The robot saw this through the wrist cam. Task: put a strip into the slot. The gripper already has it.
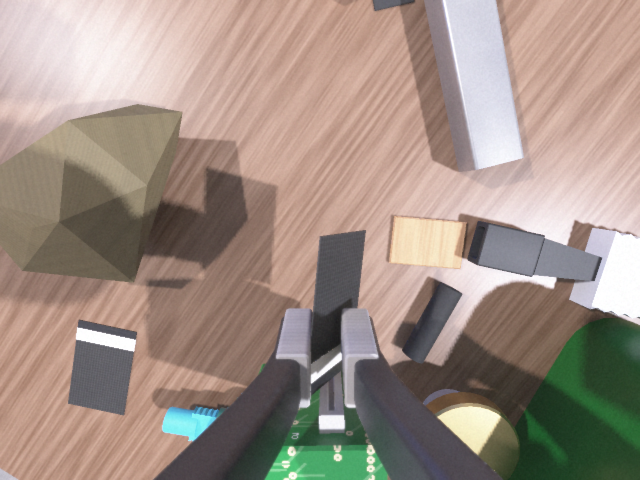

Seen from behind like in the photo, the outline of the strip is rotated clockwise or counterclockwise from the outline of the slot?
clockwise
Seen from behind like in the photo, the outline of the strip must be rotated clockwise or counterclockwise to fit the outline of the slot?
counterclockwise
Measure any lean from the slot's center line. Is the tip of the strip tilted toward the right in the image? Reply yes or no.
no
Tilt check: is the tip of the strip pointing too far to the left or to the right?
left
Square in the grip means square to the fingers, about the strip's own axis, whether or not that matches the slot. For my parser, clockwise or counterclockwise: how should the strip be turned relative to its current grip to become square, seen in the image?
counterclockwise
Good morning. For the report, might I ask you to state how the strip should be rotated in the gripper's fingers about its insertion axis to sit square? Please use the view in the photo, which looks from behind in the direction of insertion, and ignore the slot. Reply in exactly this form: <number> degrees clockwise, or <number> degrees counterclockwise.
30 degrees counterclockwise
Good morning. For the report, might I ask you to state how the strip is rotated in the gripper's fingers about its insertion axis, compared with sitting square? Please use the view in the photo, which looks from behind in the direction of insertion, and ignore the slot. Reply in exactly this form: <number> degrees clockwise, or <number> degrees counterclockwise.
30 degrees clockwise
